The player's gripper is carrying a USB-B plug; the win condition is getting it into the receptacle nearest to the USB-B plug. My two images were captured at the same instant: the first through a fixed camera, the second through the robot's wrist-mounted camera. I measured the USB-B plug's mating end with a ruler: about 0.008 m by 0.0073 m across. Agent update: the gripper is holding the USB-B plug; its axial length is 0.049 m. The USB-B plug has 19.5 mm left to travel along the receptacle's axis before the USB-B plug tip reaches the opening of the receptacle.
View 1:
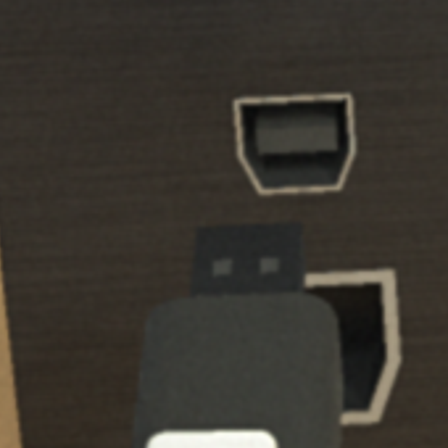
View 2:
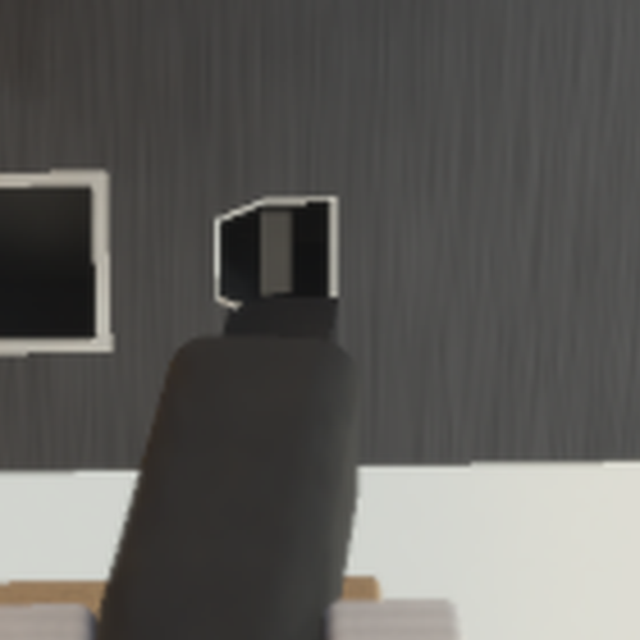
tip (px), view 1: (253, 261)
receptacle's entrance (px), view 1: (296, 144)
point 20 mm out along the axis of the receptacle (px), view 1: (286, 262)
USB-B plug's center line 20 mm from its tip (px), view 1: (239, 422)
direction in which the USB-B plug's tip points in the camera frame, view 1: [-0.09, -0.53, 0.84]
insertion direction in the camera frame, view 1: [-0.10, -0.42, 0.90]
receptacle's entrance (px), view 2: (275, 258)
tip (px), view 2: (283, 348)
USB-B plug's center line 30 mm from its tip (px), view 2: (232, 575)
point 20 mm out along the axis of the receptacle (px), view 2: (282, 386)
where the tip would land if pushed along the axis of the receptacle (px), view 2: (276, 226)
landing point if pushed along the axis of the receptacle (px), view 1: (264, 145)
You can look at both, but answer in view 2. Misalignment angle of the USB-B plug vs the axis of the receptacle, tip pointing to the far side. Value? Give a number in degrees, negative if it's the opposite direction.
1
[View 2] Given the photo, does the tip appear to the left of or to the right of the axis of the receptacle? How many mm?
right, 0.2 mm
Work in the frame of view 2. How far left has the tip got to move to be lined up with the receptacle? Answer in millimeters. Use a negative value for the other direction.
0.2
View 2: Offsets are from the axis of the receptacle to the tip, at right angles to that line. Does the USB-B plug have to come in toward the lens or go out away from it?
out
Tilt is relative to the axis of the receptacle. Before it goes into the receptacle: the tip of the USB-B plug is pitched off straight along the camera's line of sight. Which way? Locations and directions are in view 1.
Toward the lens
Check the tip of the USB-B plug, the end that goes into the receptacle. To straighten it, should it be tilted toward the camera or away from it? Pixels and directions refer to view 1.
Away from it
